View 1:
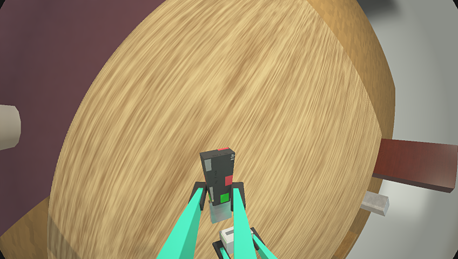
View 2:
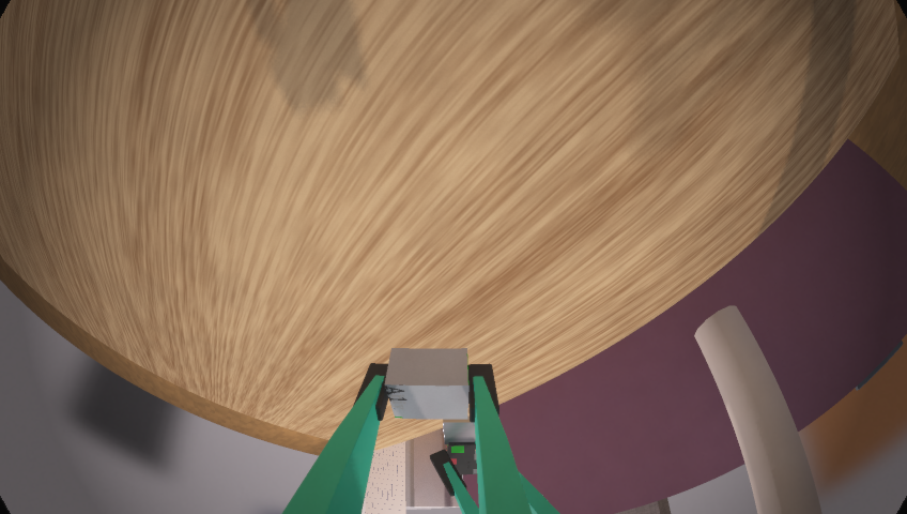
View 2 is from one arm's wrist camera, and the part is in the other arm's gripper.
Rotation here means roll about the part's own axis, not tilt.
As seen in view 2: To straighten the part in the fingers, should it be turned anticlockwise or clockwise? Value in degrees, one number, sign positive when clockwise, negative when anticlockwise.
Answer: -27
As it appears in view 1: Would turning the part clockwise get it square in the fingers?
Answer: Yes
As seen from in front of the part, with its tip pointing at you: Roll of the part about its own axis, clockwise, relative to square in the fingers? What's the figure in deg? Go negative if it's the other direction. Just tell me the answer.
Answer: 27
